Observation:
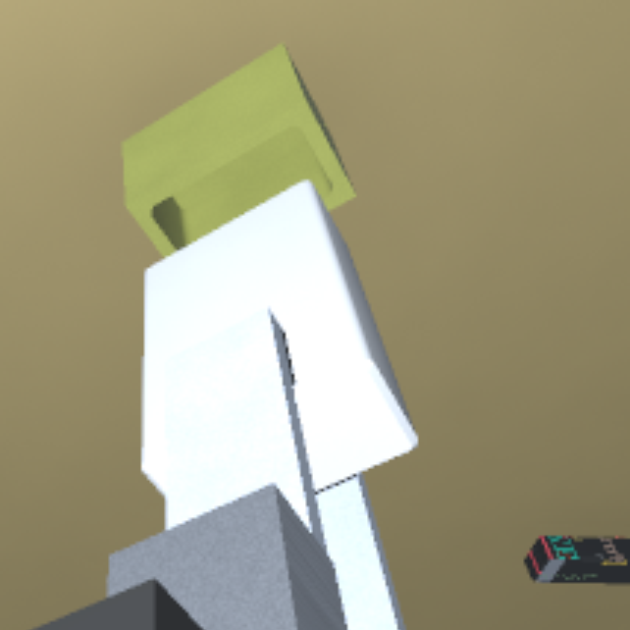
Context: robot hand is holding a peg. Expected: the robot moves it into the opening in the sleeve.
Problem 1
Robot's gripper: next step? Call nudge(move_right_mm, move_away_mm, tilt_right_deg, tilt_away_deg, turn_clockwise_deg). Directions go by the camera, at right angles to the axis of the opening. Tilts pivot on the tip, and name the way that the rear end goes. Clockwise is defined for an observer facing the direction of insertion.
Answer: nudge(2.0, 7.1, 1, 6, 0)

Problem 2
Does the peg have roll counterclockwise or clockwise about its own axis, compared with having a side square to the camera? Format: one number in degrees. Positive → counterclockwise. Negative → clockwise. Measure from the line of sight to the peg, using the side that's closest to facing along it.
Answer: 20

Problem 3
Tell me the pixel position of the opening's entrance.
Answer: (241,201)

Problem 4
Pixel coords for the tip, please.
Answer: (245,260)

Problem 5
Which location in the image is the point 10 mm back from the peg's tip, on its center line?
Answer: (249,284)

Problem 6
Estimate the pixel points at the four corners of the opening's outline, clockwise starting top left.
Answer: (146,210), (297,121), (336,192), (191,271)

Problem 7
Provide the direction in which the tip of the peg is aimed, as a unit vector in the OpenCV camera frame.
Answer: [0.00, -0.62, 0.78]

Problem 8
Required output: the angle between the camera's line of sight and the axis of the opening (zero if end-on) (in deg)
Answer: 32

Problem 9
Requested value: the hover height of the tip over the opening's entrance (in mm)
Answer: 34.0

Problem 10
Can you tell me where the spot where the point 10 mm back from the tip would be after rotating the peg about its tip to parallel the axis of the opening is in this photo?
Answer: (251,289)

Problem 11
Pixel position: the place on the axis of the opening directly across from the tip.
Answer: (261,285)

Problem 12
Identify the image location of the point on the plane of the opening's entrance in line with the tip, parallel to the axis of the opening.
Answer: (227,177)

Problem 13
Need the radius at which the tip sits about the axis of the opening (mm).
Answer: 7.4
